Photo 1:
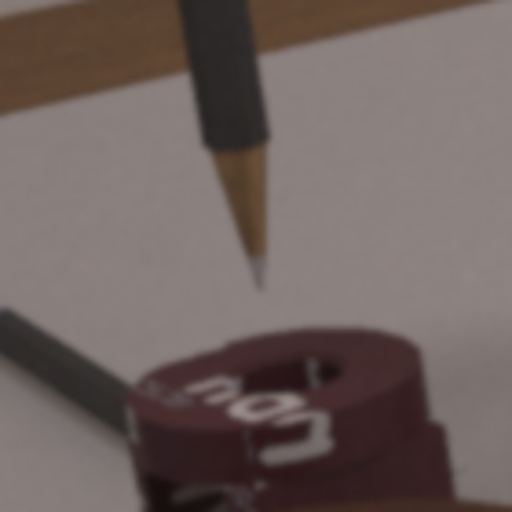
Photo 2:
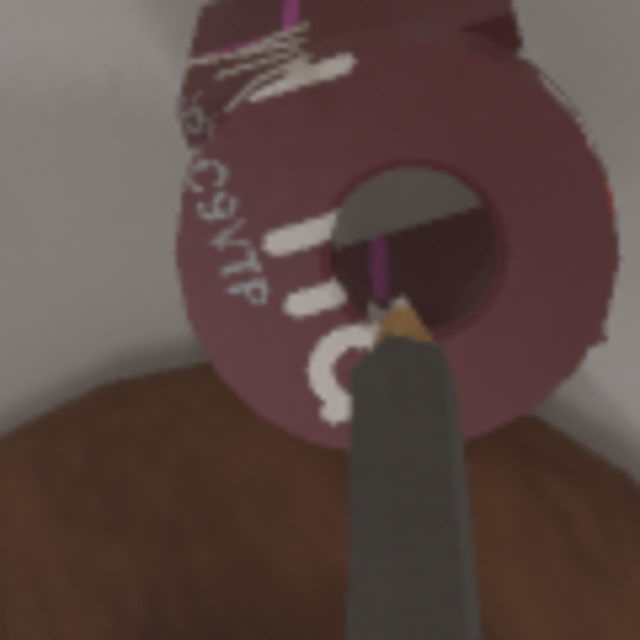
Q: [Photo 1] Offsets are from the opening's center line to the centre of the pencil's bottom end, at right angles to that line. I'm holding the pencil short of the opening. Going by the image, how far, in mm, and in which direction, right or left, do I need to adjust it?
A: 1 mm, right

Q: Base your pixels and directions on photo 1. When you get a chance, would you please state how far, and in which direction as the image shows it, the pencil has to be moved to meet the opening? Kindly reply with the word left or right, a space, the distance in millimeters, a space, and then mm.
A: right 1 mm
